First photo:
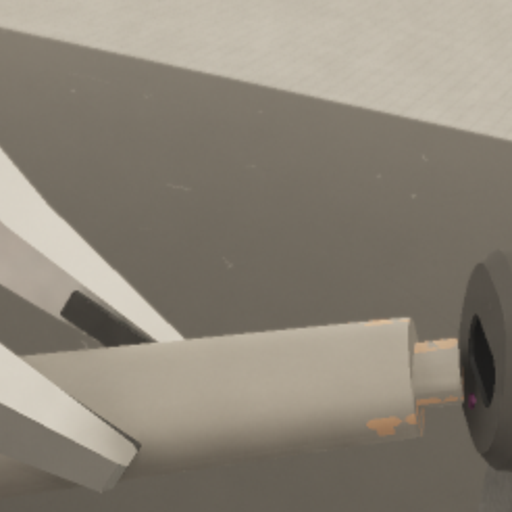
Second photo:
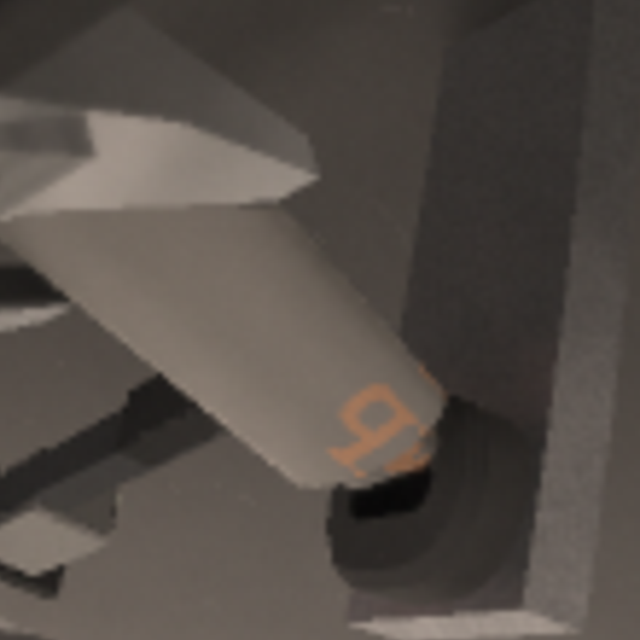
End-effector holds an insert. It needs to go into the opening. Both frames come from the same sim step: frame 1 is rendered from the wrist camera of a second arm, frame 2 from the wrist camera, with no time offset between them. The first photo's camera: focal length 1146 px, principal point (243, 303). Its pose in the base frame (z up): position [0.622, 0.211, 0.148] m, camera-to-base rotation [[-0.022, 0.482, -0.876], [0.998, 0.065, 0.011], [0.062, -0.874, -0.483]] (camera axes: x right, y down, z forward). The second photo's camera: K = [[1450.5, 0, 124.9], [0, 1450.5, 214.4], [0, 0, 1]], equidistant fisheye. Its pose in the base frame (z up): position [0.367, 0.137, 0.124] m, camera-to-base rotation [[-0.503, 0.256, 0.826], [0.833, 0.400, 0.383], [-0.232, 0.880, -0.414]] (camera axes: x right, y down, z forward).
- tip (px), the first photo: (461, 369)
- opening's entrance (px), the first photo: (481, 359)
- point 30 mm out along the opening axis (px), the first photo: (239, 346)
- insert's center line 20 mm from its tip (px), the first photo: (306, 388)
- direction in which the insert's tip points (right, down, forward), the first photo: [0.97, -0.14, -0.21]
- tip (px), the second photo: (392, 461)
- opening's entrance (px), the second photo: (388, 490)
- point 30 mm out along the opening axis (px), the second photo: (183, 407)
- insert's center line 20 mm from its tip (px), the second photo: (286, 360)
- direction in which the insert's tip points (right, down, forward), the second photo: [0.68, 0.65, 0.33]
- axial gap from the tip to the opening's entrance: 2 mm
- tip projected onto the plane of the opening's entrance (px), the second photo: (402, 466)
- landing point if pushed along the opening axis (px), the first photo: (474, 370)
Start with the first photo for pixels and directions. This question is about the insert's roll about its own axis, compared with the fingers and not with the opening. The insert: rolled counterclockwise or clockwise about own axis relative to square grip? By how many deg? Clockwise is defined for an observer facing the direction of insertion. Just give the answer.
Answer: 0°
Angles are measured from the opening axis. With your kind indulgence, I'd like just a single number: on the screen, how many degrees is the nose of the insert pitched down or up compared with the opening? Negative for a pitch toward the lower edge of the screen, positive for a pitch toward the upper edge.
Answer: +10°
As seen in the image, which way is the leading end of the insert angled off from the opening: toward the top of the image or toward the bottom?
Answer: top
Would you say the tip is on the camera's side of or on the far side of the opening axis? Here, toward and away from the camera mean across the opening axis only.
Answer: far side
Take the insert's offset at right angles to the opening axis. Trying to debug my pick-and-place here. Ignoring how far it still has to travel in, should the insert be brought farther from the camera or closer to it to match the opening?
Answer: Closer
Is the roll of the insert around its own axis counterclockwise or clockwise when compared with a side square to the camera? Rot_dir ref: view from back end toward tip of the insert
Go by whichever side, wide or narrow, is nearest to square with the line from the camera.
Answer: clockwise
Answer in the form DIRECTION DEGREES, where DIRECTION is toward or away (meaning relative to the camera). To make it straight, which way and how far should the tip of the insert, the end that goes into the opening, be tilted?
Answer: away 14
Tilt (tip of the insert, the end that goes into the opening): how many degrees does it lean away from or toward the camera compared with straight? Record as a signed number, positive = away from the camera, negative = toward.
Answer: -14°
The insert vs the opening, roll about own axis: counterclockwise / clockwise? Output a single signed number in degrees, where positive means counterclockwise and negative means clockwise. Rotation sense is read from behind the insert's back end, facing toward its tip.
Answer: 14
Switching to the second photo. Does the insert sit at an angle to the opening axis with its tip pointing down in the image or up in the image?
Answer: down
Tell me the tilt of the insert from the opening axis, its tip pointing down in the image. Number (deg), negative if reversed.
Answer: 18
